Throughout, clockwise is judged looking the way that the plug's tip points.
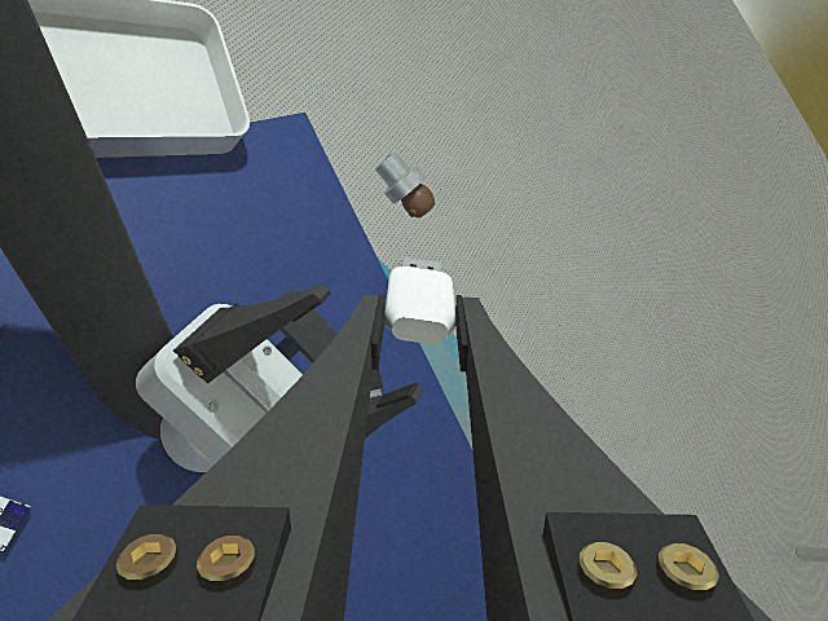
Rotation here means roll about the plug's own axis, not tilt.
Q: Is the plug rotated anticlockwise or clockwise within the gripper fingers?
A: clockwise
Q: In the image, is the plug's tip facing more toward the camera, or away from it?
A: away
